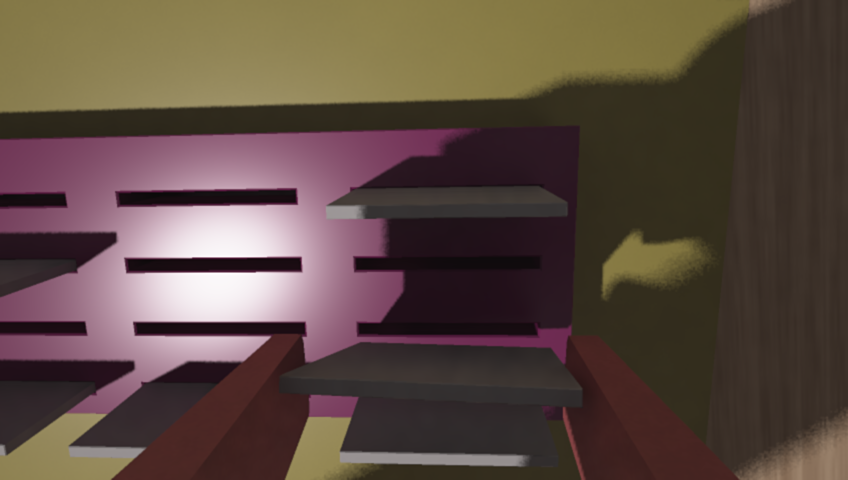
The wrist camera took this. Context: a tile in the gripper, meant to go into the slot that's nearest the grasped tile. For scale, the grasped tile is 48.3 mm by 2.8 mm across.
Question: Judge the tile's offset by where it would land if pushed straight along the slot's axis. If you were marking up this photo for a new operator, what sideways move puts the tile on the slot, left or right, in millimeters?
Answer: Left, 1.5 mm
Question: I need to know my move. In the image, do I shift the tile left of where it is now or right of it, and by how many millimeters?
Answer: Left of it, 1.5 mm
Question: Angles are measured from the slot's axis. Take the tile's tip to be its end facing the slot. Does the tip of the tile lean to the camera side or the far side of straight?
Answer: It leans to the far side, by 16.1°.
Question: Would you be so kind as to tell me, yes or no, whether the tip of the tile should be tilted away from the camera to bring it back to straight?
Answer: No
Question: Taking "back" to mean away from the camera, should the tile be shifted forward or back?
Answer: forward
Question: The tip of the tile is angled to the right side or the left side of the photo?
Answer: It is angled to the right side.
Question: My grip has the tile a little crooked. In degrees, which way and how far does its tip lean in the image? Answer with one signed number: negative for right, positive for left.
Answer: -5.6°
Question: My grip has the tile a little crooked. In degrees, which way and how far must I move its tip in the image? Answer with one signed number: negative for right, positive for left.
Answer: 5.6°
